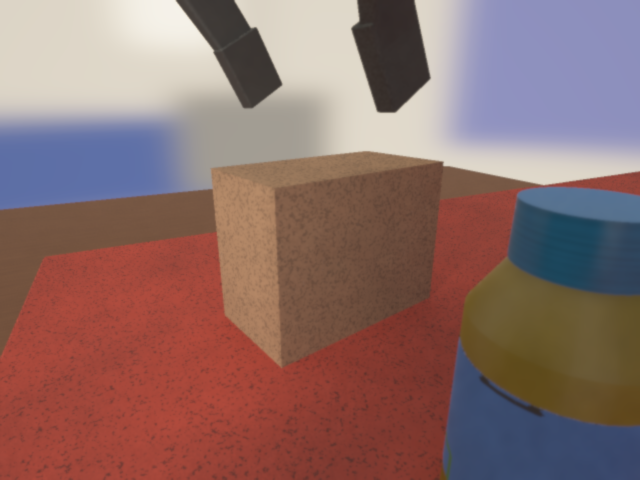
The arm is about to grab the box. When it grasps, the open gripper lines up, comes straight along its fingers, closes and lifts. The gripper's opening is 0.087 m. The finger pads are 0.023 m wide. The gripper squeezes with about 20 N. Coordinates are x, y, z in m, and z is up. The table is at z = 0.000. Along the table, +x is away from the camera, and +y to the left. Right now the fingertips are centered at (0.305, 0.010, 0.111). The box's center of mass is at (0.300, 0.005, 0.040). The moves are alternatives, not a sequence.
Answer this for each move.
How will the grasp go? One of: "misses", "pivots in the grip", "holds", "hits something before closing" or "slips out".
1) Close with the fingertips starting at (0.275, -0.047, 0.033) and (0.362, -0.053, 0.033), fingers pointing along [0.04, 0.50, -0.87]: slips out
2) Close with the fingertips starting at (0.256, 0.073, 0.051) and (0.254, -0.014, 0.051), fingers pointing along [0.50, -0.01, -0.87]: slips out
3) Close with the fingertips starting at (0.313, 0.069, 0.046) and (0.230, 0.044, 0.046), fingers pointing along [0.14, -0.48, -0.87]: slips out
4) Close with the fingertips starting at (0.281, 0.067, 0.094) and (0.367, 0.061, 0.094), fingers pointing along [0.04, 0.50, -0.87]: misses
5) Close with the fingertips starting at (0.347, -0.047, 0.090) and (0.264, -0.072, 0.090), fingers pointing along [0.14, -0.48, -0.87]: misses
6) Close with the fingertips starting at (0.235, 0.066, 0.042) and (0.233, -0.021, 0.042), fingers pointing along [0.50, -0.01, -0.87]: hits something before closing
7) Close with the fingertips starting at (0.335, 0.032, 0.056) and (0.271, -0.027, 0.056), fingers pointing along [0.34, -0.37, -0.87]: holds
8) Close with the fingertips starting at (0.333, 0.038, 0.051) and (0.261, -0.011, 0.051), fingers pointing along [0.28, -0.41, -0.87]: holds
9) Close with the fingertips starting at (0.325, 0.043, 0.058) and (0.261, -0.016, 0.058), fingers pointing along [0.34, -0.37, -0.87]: holds
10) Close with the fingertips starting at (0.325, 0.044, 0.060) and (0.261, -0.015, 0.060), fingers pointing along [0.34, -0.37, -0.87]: holds
